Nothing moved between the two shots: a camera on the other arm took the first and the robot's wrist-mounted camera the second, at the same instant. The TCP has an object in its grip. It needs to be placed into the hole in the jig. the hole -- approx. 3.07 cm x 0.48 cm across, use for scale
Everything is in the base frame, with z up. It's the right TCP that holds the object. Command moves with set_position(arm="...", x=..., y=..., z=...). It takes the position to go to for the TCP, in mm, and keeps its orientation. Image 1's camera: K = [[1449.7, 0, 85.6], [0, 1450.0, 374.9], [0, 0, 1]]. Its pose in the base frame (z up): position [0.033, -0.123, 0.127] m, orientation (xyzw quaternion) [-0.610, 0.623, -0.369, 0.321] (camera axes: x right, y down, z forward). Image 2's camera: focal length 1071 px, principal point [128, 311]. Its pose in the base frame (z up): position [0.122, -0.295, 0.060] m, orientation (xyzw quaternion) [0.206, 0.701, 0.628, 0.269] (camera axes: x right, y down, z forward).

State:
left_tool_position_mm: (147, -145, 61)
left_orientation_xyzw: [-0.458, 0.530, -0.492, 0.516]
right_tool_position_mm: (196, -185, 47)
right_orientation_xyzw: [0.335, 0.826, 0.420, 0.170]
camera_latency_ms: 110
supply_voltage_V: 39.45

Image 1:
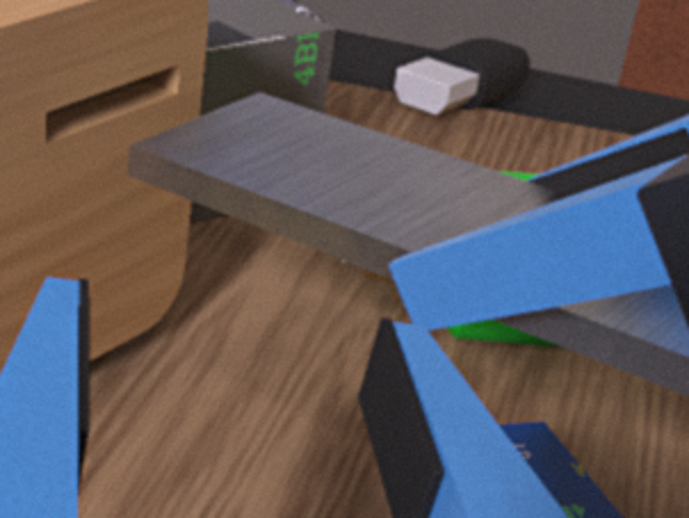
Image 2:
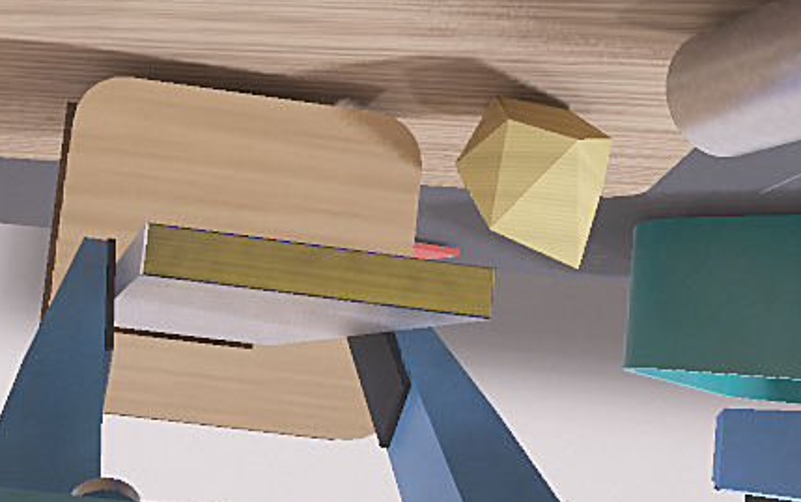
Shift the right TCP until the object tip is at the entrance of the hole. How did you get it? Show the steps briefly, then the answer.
Now at (196, -185, 47)
Move by (10, 11, 0)
x: 196 + 10 = 206
y: -185 + 11 = -174
z: 47 + 0 = 47
Final answer: set_position(arm="right", x=206, y=-174, z=47)

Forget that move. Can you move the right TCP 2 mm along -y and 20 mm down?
set_position(arm="right", x=196, y=-187, z=27)

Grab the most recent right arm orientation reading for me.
[0.335, 0.826, 0.420, 0.170]
